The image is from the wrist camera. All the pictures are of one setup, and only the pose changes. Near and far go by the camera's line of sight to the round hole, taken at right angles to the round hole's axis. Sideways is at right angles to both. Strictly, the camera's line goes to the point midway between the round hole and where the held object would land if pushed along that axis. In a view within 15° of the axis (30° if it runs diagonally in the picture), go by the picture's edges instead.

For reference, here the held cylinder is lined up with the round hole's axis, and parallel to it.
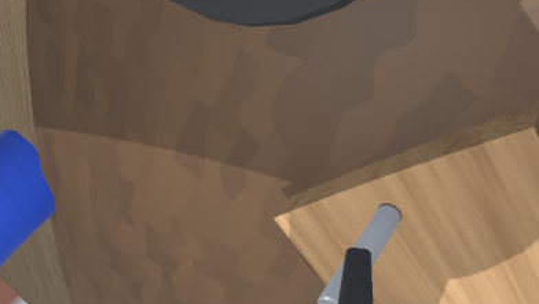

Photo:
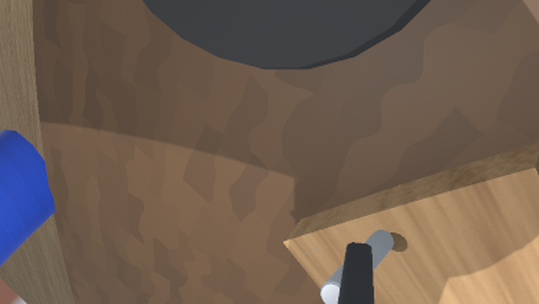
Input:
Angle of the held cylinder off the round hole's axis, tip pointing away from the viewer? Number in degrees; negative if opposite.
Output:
+21

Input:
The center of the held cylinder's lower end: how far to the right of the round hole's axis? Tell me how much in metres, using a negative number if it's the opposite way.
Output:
-0.0033

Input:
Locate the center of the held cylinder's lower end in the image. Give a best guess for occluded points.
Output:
[382, 240]

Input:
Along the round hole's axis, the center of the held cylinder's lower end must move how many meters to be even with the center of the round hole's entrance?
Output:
0.0011 m

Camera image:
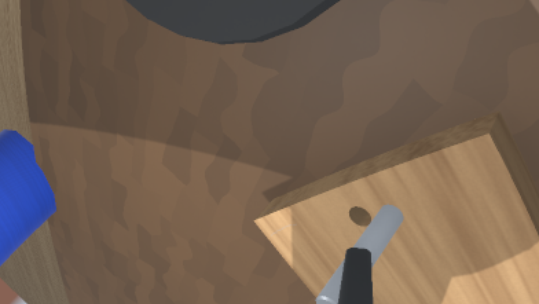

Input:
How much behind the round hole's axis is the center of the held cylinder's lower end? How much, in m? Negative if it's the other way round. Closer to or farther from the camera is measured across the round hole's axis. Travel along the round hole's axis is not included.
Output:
-0.0085

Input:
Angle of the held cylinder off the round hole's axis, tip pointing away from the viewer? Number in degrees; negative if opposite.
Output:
-2

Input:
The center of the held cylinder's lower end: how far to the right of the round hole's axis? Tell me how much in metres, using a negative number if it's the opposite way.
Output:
+0.0065

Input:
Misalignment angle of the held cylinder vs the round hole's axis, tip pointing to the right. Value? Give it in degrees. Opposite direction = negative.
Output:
+2

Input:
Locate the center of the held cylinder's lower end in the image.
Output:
[392, 213]

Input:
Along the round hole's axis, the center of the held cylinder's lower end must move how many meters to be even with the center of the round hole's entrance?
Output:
0.0009 m

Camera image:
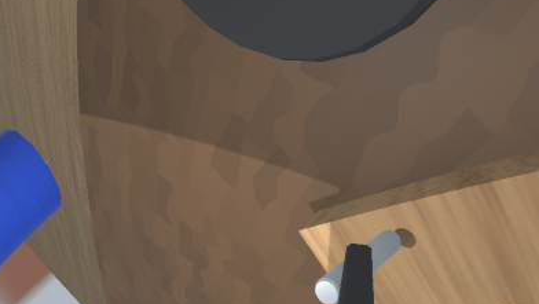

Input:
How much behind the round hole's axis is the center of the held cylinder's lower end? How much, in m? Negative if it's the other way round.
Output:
-0.0007

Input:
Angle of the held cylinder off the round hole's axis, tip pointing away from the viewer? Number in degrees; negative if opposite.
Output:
+19

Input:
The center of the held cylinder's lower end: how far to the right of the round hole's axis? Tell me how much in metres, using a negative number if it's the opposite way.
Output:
-0.0025

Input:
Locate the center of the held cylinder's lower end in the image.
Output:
[390, 240]

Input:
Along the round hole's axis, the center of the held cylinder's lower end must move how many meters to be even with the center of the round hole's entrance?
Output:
0.0045 m
